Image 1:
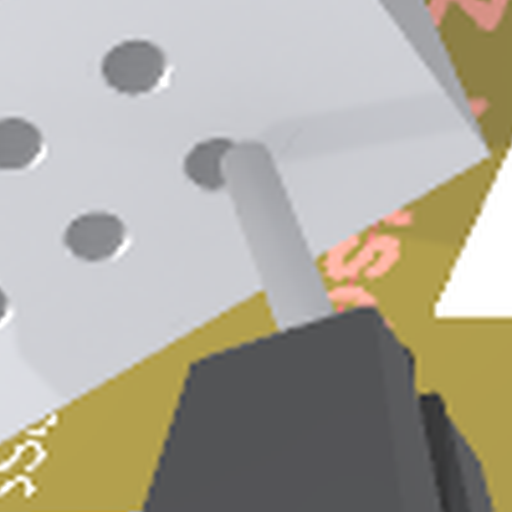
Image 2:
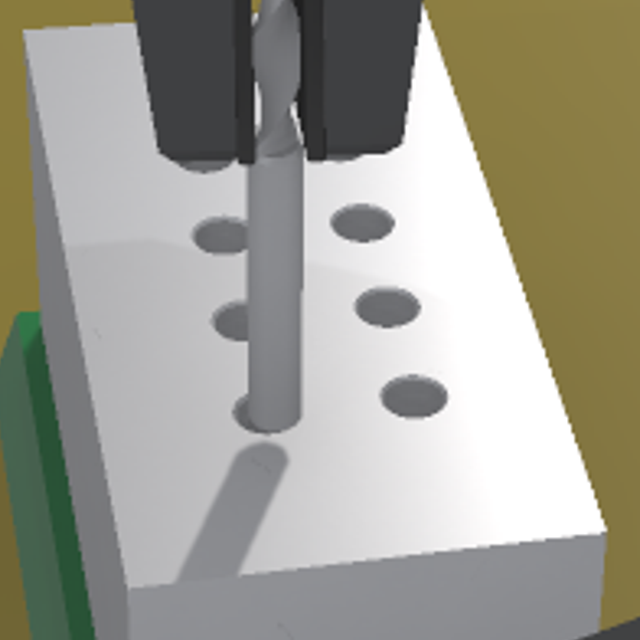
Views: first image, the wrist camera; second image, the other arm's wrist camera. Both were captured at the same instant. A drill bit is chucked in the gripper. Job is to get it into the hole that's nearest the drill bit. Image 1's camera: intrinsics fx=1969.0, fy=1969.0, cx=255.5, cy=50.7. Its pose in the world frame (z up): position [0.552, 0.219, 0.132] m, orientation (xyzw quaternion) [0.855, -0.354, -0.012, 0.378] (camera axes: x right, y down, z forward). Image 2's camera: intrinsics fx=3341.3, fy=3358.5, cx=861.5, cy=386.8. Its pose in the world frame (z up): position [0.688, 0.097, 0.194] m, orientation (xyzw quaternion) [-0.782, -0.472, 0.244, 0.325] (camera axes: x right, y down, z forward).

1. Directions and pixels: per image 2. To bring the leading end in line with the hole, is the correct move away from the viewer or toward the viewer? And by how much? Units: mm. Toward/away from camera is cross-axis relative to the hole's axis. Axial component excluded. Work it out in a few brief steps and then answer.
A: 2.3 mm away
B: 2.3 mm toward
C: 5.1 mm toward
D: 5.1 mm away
Image 2: leading end at (275, 416), hole at (267, 411)
Image 1: leading end at (244, 159), hole at (216, 166)
Let g be the gap along the axis, d the offset away from image 2's camera, and s the offset to the right in image 2
s ≈ 0.5 mm
In image 2 it looks -0.3 mm out along the axis: 0.77 g + 0.64 d = -0.3
In image 1 it looks 2.1 mm across the axis (right is positive): -0.97 d - 0.24 s = 2.1
Solving: g = 1.5 mm, d = -2.3 mm
Answer: A

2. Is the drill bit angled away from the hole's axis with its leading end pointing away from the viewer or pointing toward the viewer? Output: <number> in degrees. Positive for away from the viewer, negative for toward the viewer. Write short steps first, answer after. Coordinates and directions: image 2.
If it were straight, the drill bit would be seen about 50° from end-on
It's seen about 46° from end-on
Its rear end leans 50 - 46 = 4° toward the viewer, so its leading end points away from the viewer
Answer: 4

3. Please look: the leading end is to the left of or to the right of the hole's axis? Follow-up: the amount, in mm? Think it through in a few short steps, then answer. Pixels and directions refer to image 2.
Leading end at (275, 416), hole at (267, 411)
Gap along the axis ≈ 1.4 mm
Pushed straight in, it lands at (275, 431)
Its miss has a component of 7.7 px to the right
Scale that way ≈ 14.1 px/mm
Offset = 7.7 / 14.1 = 0.5 mm
Answer: Right, 0.5 mm

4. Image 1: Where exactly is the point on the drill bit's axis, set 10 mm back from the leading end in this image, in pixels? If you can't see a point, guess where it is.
(276, 241)

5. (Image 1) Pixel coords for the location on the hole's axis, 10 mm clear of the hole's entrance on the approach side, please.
(236, 251)

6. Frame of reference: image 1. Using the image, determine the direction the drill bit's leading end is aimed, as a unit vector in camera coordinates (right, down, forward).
[-0.22, -0.51, 0.83]

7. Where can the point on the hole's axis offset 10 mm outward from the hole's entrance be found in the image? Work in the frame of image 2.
(266, 302)

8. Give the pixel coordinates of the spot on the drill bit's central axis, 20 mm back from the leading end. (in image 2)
(274, 202)

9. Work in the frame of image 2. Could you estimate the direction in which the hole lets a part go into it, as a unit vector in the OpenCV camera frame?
[-0.11, 0.77, 0.63]

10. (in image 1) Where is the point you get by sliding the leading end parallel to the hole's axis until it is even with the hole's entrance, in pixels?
(241, 148)

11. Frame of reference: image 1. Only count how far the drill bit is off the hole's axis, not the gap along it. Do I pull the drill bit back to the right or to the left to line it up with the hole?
left

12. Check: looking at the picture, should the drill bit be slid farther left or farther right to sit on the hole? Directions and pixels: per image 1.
Farther left
